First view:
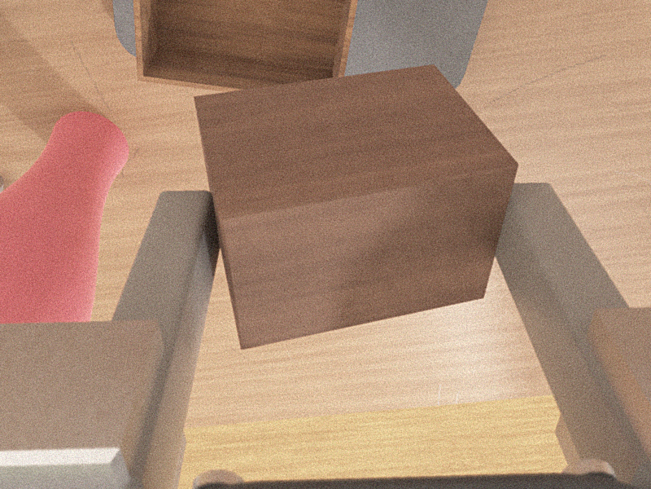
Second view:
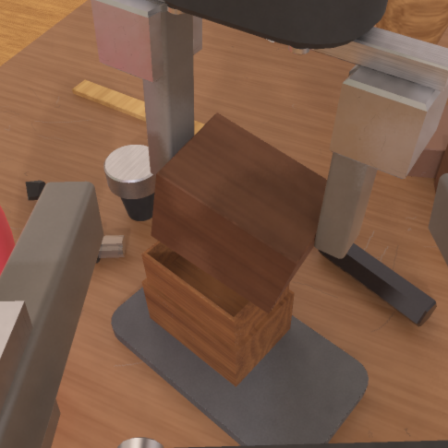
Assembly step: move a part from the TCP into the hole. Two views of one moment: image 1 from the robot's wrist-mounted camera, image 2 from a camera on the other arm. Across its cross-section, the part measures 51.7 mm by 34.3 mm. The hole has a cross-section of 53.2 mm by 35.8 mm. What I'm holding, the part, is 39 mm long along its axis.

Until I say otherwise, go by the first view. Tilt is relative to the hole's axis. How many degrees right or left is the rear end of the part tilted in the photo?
15° right.
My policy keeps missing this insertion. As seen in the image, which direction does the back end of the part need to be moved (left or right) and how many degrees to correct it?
Left, 15 degrees
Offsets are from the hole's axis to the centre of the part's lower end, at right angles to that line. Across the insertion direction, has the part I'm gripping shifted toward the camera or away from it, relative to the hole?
It has shifted away from the camera.
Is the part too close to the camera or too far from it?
Too far
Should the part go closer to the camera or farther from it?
Closer
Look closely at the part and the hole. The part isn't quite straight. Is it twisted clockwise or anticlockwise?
anticlockwise
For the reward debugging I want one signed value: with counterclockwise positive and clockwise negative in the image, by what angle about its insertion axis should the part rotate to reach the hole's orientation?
-9°
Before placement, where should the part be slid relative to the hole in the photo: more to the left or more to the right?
It should be slid more to the left.
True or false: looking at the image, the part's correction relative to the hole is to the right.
False
